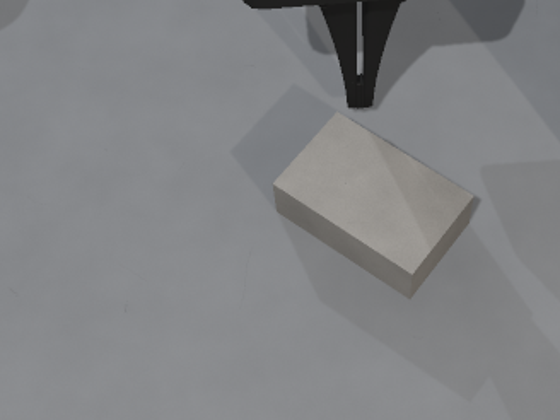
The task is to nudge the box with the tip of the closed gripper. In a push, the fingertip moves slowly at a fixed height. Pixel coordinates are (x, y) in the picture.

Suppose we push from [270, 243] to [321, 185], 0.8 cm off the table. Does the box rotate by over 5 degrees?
Yes
